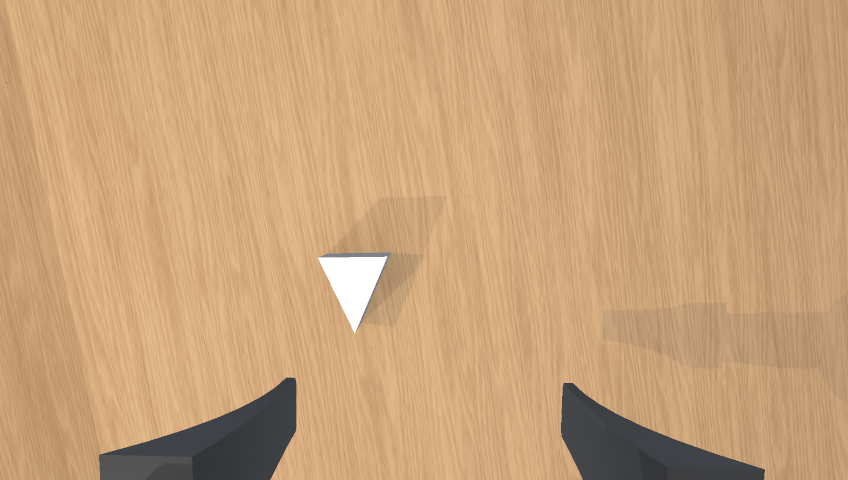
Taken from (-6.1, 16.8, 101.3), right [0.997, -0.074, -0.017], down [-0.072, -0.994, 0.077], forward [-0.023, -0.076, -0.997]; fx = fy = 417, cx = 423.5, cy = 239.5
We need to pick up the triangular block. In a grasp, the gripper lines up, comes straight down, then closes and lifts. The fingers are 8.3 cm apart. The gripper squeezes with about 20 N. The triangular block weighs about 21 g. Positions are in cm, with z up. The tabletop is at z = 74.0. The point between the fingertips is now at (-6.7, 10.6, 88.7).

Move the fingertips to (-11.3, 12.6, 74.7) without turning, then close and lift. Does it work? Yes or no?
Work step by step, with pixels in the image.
Open fingertips: (291, 276) and (419, 278)
Their height above the table: 0.7 cm
Way in: clear.
The fingers overlap it by 1.6 cm from their tips.
Width at the pads: 3.7 cm
Once gripped, the pads press on it about 25° from head-on.
Weight: about 21 g
Center of mass: (356, 279), 0.1 cm horizontally from the middle of where it's gripped
The pads can hold that.
Answer: Yes
